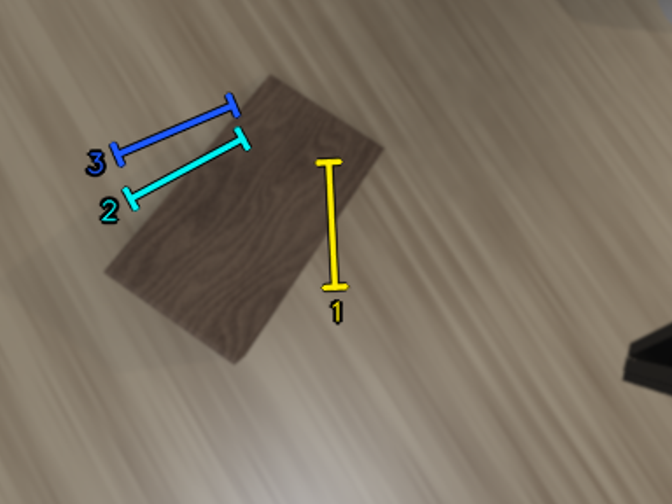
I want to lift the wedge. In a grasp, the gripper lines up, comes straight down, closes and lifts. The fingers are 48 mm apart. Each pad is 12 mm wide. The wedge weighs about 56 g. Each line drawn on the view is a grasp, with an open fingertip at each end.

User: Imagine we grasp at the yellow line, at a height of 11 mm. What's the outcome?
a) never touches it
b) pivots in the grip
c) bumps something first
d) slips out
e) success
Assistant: d
